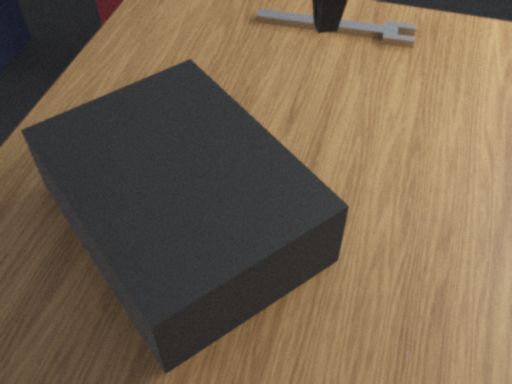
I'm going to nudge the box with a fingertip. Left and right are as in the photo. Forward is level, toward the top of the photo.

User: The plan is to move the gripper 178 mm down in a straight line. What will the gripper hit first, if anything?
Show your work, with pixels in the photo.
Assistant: Path of the gripper's tip: (325, 27) to (307, 197)
Height above the table: 171 mm to -7 mm
After 172 mm, a finger hits the table at (314, 192).
Answer: The table
